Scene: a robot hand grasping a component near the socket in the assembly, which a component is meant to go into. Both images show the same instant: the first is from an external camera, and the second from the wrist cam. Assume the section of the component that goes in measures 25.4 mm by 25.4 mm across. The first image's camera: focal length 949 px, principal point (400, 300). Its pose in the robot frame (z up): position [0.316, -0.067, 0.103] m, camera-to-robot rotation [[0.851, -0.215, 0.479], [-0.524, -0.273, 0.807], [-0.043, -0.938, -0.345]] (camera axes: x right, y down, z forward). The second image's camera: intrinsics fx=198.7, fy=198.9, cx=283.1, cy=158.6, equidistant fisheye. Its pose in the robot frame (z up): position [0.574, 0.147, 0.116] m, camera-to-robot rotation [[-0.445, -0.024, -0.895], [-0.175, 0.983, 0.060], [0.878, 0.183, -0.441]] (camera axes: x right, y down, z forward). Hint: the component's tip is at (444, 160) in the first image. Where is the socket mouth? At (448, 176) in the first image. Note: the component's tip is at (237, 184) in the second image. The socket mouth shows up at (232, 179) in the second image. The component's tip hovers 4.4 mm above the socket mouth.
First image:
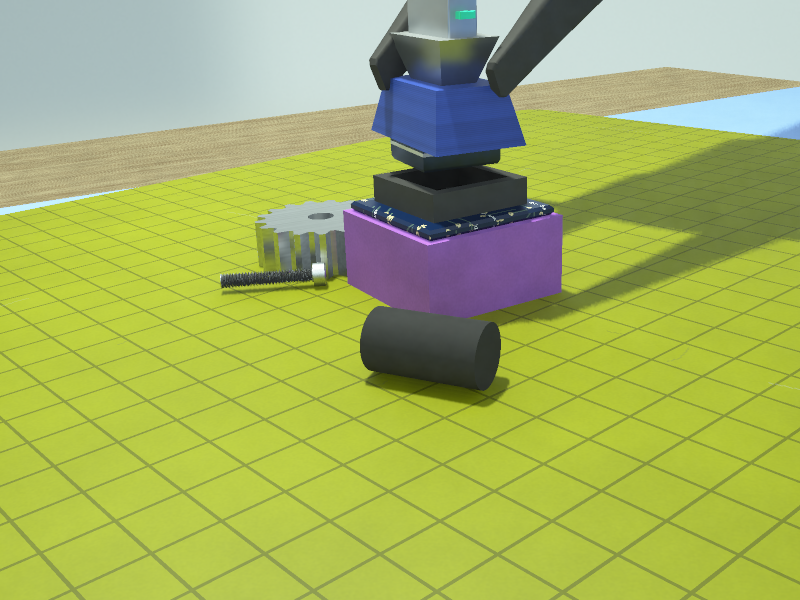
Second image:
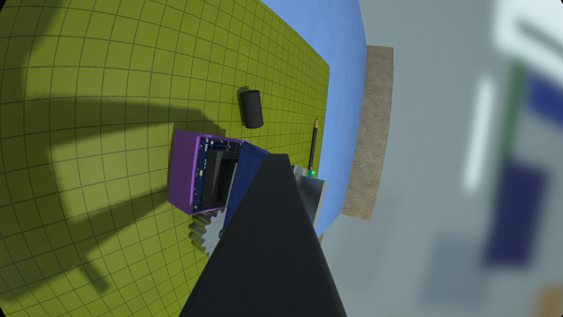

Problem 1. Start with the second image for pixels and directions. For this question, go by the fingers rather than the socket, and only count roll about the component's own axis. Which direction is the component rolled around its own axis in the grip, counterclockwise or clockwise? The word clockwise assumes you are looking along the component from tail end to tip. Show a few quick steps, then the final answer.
Across its tip, its midline runs from (233, 202) to (242, 165)
Square in the fingers, that would run from (240, 200) to (235, 166)
So it's rolled about 32° clockwise
=> clockwise

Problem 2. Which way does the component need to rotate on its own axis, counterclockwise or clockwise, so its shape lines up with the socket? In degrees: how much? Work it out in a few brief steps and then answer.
Across its tip, its midline runs from (233, 202) to (242, 165)
Matched to the socket, that would run from (235, 202) to (240, 165)
So it's rolled about 9° clockwise
=> counterclockwise, 9°
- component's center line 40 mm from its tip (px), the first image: (441, 26)
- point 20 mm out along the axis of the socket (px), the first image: (447, 111)
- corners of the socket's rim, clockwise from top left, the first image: (390, 175), (459, 163), (508, 176), (436, 190)
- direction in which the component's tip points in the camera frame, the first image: [0.04, 0.94, 0.35]
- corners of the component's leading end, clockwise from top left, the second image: (230, 162), (253, 168), (244, 202), (220, 202)
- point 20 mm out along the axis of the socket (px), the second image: (258, 187)
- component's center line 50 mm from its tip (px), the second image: (313, 207)
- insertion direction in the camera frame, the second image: [-0.88, -0.18, 0.44]
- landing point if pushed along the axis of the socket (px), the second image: (232, 182)
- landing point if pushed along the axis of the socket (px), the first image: (445, 174)
